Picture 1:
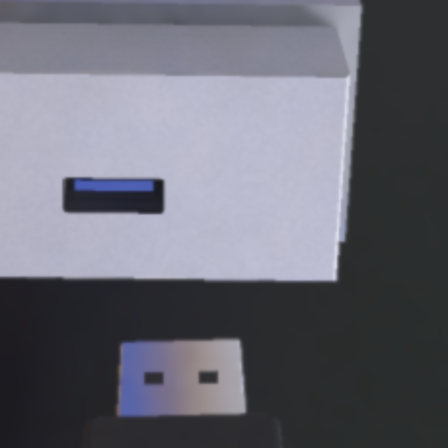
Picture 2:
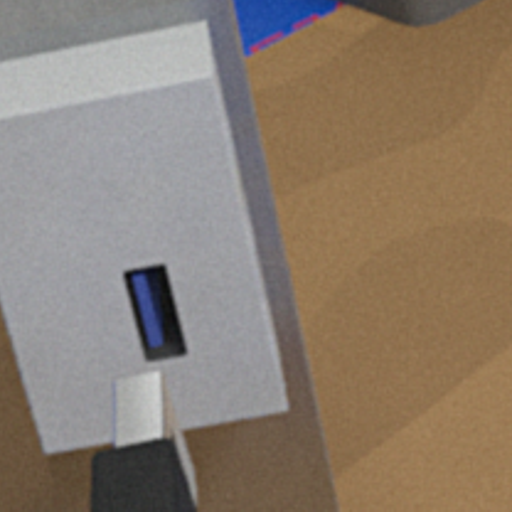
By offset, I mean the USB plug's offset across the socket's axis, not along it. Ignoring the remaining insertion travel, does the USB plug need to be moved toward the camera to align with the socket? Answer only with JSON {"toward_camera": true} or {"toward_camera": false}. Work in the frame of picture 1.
{"toward_camera": true}
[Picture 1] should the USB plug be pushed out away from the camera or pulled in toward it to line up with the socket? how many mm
pulled in toward the camera, 0.8 mm
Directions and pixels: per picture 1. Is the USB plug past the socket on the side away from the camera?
Yes
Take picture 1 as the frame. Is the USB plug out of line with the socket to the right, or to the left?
right
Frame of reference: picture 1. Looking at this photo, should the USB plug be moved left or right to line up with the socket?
It should be moved left.
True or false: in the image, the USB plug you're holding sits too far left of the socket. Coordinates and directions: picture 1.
False
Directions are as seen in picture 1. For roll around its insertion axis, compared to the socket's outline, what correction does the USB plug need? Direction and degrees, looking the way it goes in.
Clockwise 3°
